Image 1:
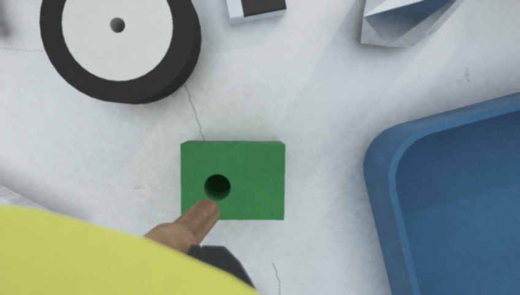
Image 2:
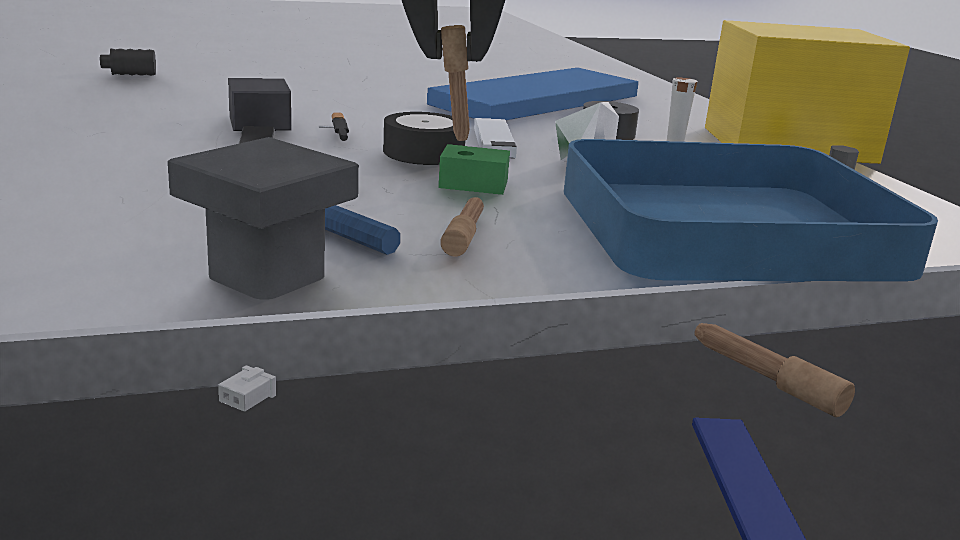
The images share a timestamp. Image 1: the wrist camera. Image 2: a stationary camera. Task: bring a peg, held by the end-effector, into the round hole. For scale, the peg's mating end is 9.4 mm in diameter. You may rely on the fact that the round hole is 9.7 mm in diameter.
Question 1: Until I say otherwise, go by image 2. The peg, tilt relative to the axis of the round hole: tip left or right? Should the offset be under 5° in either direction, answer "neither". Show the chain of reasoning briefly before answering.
Tip at x=462, y=139
50 mm back along its center line: x=454, y=50
If it were straight, that would be at x=468, y=50
The difference has a component of 13.2 px left
At about 1.83 px/mm, that's 13.2 / 1.83 = 7.2 mm
Its tail end leans asin(7.2 / 50) = 8° that way, so its tip points right
=> right
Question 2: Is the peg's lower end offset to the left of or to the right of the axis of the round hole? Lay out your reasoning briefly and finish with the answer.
Tip at x=462, y=139, round hole at x=465, y=153
Gap along the axis ≈ 9.4 mm
Pushed straight in, it lands at x=461, y=155
Its miss has a component of 4.3 px left
Scale that way ≈ 1.74 px/mm
Offset = 4.3 / 1.74 = 2.5 mm
=> left
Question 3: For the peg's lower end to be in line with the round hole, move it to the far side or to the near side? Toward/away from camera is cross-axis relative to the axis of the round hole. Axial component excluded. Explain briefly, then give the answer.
Tip at x=462, y=139, round hole at x=465, y=153
Gap along the axis ≈ 9.4 mm
Pushed straight in, it lands at x=461, y=155
Its miss has a component of 2.5 px to the near side
Scale that way ≈ 0.47 px/mm
Offset = 2.5 / 0.47 = 5.3 mm
=> far side
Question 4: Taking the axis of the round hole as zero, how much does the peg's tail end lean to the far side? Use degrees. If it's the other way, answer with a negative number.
0
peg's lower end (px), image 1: x=209, y=208
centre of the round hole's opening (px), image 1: x=217, y=187
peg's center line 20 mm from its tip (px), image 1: x=193, y=225
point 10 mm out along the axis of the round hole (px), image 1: x=215, y=192
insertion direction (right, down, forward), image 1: [-0.03, -0.09, 1.00]
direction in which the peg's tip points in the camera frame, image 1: [0.12, -0.10, 0.99]
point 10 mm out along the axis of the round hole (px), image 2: x=466, y=136
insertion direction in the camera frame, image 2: [-0.07, 0.92, 0.39]
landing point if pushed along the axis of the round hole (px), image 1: x=212, y=202
